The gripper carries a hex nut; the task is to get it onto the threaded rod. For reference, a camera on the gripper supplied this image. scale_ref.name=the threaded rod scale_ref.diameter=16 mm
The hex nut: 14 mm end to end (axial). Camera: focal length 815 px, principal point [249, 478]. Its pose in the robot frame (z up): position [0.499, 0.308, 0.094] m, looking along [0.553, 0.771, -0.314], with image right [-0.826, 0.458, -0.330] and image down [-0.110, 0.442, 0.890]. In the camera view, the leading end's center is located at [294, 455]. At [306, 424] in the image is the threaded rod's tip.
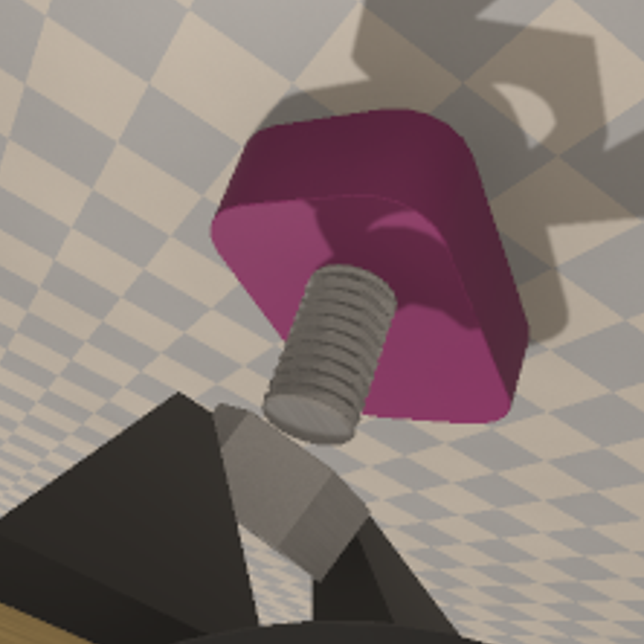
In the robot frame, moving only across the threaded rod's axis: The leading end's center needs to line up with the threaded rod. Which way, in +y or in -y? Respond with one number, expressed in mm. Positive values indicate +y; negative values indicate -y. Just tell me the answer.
0.0
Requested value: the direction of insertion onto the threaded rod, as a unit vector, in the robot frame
[0.00, 0.00, -1.00]
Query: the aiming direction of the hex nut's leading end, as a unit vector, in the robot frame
[-0.37, -0.03, -0.93]
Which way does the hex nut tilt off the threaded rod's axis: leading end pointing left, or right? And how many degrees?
Right, 17.1 degrees
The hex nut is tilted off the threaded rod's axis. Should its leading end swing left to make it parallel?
Yes
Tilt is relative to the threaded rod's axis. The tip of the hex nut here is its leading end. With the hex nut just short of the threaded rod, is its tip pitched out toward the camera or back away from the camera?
Out toward the camera
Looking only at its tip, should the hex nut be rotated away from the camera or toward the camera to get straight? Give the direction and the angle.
Away from the camera, 13.5°
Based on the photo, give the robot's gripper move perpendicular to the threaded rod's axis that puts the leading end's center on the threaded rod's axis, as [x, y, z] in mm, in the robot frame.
[-0.1, 0.0, 0.0]
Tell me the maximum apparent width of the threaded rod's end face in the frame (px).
91 px
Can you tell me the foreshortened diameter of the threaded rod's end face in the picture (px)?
36 px
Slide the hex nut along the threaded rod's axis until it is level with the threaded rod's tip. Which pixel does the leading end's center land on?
[305, 424]
